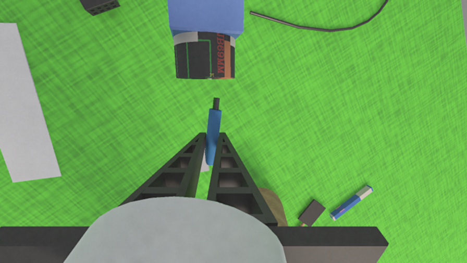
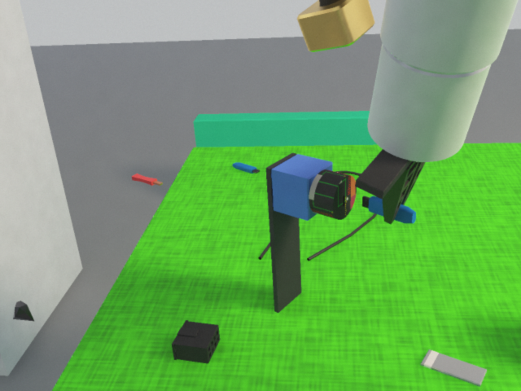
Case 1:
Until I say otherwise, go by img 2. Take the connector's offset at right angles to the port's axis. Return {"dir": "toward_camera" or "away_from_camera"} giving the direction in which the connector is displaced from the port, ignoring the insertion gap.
{"dir": "away_from_camera"}
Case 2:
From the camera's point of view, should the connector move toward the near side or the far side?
Toward the near side.
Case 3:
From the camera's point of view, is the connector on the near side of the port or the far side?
The far side.
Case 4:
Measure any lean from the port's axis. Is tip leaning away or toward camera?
away
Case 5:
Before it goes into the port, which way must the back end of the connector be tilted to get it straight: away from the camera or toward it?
The back end must be tilted 8° away from the camera.
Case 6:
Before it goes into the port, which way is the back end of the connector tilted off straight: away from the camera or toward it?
The back end is tilted 8° toward the camera.
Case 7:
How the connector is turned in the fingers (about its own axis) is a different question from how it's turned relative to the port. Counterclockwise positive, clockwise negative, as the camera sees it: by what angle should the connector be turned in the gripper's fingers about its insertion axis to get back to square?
18°
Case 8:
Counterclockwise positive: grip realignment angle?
+18°
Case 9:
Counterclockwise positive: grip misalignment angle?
-18°
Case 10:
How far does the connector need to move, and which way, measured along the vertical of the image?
3 mm toward the bottom
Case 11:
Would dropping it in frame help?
Yes
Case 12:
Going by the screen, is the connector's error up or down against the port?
The error is up on the screen.
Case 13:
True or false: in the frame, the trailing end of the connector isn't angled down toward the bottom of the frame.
False
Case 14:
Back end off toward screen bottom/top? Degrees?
Toward screen bottom, 3°
